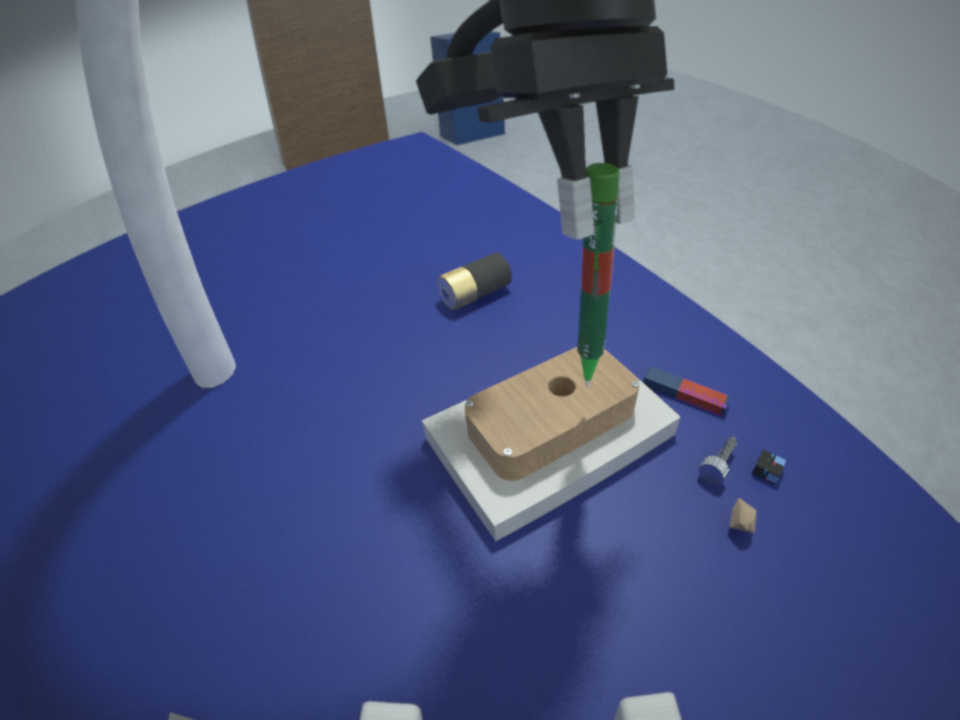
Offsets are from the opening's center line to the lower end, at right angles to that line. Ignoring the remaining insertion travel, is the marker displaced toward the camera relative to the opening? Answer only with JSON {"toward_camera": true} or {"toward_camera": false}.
{"toward_camera": true}

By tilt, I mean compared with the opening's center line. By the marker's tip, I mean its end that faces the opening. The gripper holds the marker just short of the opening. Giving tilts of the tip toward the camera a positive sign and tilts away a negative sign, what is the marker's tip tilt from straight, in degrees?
-2°

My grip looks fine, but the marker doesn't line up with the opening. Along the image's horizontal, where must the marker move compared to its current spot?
To the left of it.
